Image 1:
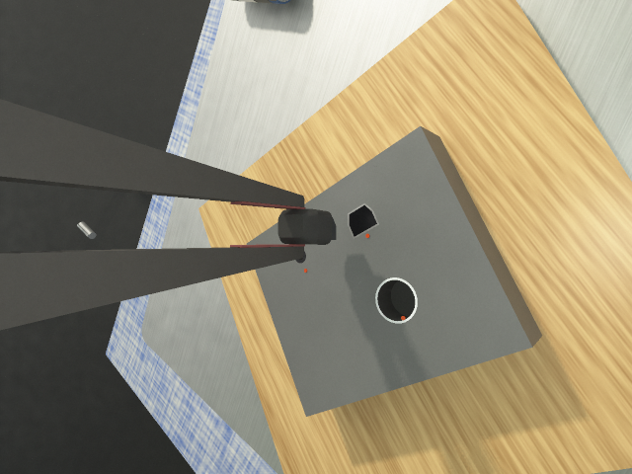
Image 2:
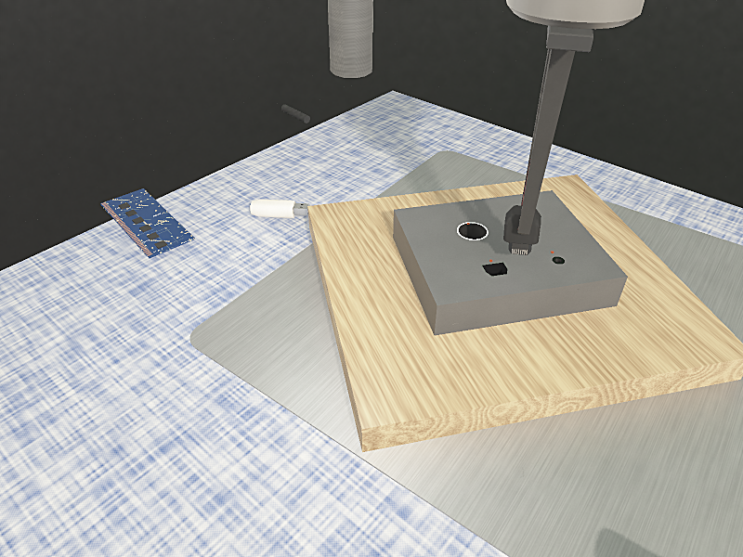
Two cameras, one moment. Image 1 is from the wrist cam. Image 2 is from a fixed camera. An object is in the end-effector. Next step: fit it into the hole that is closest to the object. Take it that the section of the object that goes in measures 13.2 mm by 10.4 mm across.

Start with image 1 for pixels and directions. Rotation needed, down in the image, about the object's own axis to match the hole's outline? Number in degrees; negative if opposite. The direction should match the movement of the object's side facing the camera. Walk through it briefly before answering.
Across its tip, its midline runs from (323, 239) to (324, 217)
Matched to the hole, that would run from (328, 238) to (319, 218)
So it's rolled about 27° down in the image
Final answer: -27

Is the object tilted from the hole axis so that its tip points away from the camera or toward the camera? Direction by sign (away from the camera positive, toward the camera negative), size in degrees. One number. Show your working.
Tip at (324, 228)
20 mm back along its center line: (300, 226)
If it were straight, that would be at (297, 227)
The difference has a component of 2.9 px toward the camera
At about 1.84 px/mm, that's 2.9 / 1.84 = 1.6 mm
Its rear end leans asin(1.6 / 20) = 5° that way, so its tip points away from the camera
Final answer: 5

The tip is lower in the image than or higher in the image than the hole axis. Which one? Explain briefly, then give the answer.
Tip at (324, 228), hole at (361, 220)
Gap along the axis ≈ 14.1 mm
Pushed straight in, it lands at (340, 229)
Its miss has a component of 10.3 px down in the image
Scale that way ≈ 2.07 px/mm
Offset = 10.3 / 2.07 = 5.0 mm
Final answer: lower

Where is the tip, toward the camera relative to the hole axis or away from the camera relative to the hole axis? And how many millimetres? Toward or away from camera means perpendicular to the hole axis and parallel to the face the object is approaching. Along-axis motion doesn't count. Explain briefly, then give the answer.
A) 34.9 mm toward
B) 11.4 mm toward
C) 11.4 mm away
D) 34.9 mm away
Image 1: tip at (324, 228), hole at (361, 220)
Image 2: tip at (519, 249), hole at (495, 269)
Let g be the gap along the axis, d the offset away from image 1's camera, and s the offset downward in image 1
s ≈ 5.0 mm
In image 1 it looks 16.8 mm out along the axis: 0.5 g + 0.87 d - 0.02 s = 16.8
In image 2 it looks 13.9 mm out along the axis: 0.79 g - 0.02 d + 0.62 s = 13.9
Solving: g = 14.0 mm, d = 11.4 mm
Final answer: C
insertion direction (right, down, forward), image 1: [0.59, 0.00, 0.81]
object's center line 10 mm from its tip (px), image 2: (521, 235)
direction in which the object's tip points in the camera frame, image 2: [0.08, 0.76, 0.64]
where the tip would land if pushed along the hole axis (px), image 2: (515, 268)

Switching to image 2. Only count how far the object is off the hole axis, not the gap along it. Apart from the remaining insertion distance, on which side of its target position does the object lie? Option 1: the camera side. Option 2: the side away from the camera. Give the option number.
2

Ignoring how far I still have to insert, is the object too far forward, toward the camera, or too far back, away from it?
It's too far back.

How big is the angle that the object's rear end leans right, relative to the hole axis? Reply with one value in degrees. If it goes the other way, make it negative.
-4
